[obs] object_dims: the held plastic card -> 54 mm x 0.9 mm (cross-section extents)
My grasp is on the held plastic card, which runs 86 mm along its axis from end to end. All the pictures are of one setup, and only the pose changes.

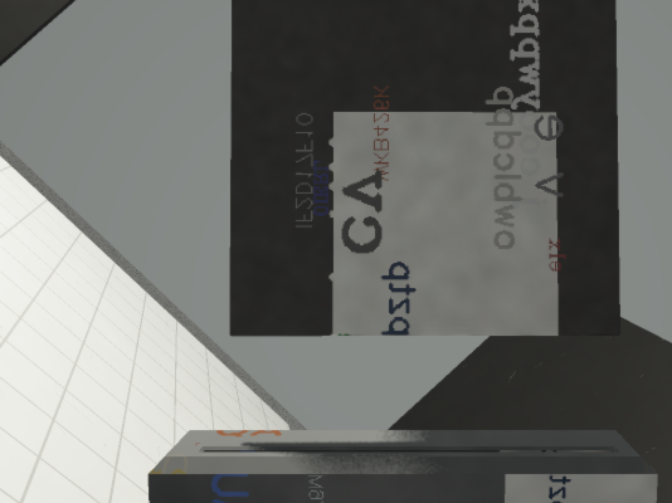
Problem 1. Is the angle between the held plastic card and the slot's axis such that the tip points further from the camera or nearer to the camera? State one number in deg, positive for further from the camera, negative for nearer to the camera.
-9.5

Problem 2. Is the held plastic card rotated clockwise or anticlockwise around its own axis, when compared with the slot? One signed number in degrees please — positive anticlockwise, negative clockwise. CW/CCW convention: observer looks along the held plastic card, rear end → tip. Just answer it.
+1.1

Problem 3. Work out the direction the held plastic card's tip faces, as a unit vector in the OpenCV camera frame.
[0.00, 1.00, -0.04]

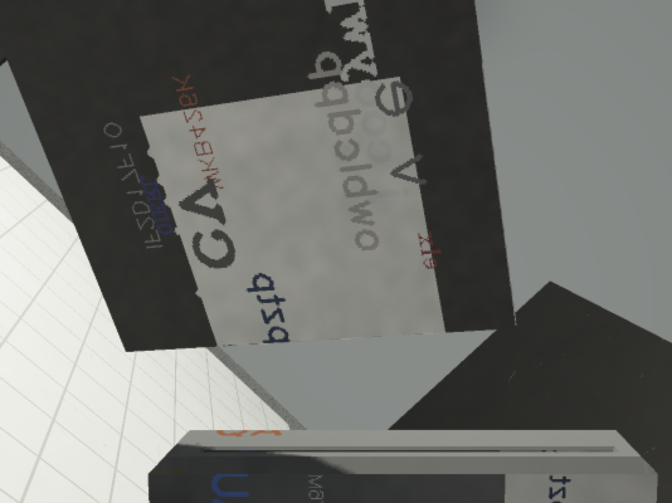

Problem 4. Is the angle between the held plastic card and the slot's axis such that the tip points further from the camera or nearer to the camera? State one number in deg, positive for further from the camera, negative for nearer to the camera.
+18.5

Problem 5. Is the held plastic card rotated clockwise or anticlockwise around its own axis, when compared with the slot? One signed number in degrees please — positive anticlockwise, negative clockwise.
-13.0

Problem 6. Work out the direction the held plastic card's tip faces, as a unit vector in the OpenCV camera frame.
[0.18, 0.88, 0.44]

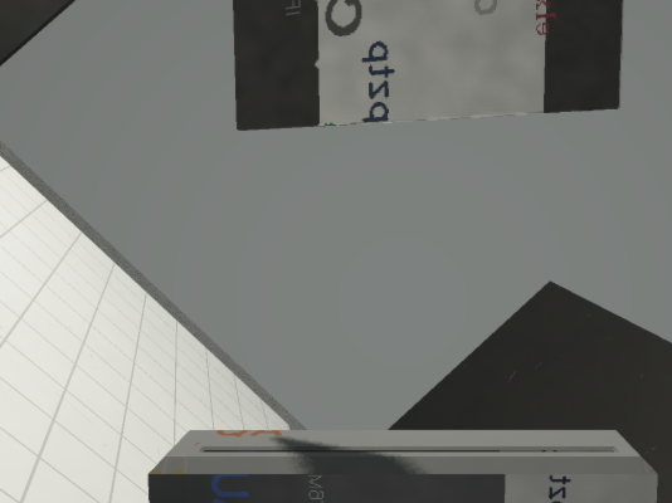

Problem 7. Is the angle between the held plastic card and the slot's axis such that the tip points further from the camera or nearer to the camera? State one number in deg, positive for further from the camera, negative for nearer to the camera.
0.0

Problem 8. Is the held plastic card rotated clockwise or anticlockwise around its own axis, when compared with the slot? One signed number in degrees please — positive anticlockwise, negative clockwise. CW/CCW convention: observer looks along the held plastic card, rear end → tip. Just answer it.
-26.0

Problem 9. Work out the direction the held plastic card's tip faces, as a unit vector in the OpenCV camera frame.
[0.00, 0.99, 0.13]

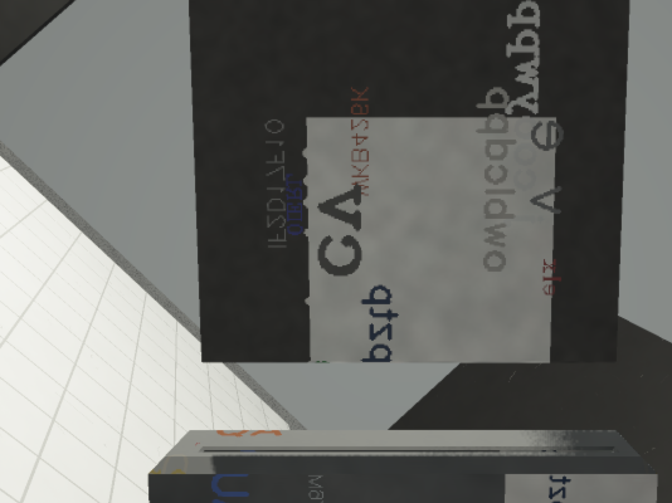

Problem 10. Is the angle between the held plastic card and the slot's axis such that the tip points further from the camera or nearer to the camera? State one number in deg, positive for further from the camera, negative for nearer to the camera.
0.0

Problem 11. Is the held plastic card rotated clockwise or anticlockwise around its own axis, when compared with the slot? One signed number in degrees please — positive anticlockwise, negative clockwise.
0.0

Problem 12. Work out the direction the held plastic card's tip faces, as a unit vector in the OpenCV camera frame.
[0.00, 0.99, 0.13]

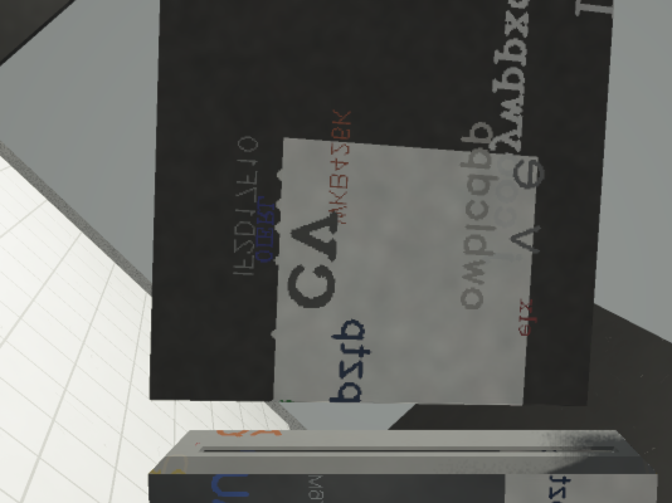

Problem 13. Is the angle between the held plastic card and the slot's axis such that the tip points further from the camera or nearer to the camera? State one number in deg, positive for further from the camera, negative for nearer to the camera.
-3.5

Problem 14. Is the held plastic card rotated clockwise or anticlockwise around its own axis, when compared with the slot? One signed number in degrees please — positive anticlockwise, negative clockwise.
+9.8

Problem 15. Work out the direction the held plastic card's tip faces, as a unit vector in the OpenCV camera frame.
[-0.05, 1.00, 0.07]

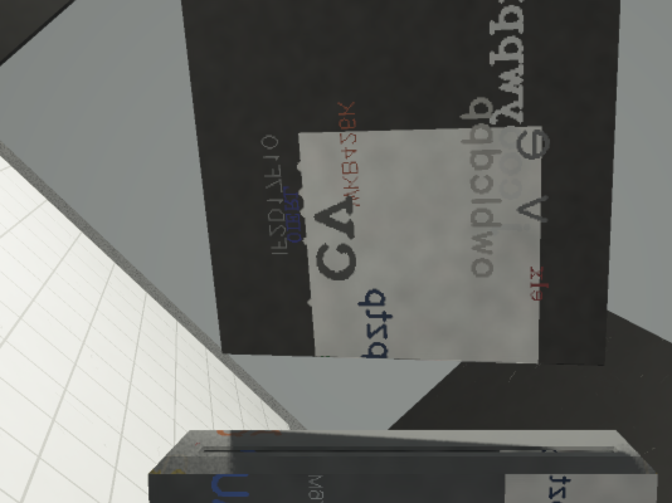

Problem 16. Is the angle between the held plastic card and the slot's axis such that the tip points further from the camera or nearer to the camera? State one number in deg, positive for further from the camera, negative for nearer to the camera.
+9.4

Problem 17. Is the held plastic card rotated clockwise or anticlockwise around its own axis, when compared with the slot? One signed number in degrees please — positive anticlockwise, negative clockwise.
-10.6

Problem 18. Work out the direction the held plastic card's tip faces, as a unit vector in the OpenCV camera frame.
[0.04, 0.96, 0.29]
